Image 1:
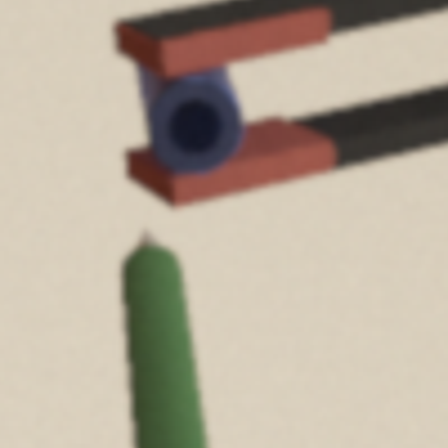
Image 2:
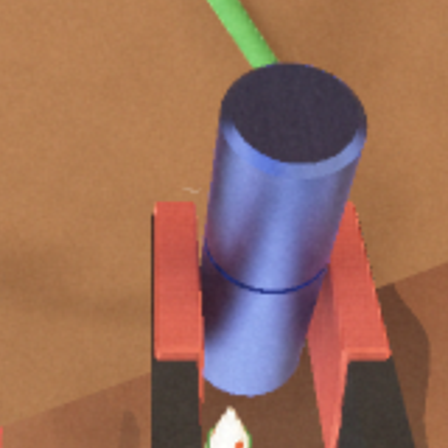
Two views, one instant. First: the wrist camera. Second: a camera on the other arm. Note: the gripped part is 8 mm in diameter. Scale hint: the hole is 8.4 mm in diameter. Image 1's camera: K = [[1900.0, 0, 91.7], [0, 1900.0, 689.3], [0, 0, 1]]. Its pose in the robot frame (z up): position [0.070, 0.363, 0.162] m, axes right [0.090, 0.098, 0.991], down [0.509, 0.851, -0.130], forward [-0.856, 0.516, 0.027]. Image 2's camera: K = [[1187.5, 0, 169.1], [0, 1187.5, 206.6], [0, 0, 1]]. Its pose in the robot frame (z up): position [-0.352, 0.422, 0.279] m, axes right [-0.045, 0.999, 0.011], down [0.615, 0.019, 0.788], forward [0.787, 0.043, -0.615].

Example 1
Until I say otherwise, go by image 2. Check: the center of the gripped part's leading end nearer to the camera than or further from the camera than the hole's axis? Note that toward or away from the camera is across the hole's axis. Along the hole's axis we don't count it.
further
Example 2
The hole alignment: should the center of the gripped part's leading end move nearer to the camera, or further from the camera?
nearer
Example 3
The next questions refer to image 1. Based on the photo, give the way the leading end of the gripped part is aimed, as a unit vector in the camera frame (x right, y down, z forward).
[-0.02, -0.57, 0.82]
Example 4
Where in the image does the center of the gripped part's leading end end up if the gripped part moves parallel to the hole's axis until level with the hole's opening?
(134, 147)
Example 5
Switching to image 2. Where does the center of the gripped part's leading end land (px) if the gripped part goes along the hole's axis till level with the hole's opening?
(257, 285)
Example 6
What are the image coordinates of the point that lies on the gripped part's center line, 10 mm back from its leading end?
(229, 432)
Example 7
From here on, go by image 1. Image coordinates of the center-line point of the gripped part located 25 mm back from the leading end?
(155, 308)
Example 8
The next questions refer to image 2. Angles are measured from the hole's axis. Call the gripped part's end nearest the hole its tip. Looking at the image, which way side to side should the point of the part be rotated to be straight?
Right
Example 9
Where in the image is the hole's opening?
(245, 346)
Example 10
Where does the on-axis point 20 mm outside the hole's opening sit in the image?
(231, 408)
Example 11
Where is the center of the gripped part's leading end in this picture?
(230, 409)
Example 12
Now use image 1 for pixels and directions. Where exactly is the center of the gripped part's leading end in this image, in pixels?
(146, 231)
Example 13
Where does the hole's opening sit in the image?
(195, 127)
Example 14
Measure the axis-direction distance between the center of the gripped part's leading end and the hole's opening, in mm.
40.9 mm
